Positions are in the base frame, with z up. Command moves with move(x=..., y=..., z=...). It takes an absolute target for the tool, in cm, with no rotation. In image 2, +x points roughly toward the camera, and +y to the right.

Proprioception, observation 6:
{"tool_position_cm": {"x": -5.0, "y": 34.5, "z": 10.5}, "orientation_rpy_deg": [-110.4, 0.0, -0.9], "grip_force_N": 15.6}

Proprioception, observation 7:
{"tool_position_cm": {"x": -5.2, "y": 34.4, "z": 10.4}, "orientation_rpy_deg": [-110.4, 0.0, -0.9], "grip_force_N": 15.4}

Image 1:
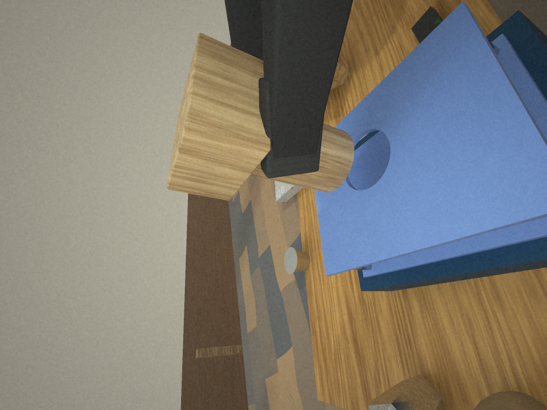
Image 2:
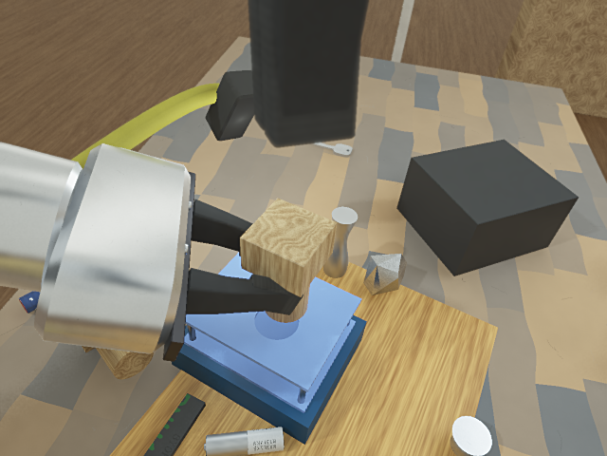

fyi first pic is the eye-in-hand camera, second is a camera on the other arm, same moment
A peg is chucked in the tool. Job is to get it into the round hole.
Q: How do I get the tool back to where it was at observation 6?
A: move(x=-5.0, y=34.5, z=10.5)
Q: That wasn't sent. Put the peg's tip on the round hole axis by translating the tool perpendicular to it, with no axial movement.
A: move(x=-5.2, y=33.9, z=10.4)
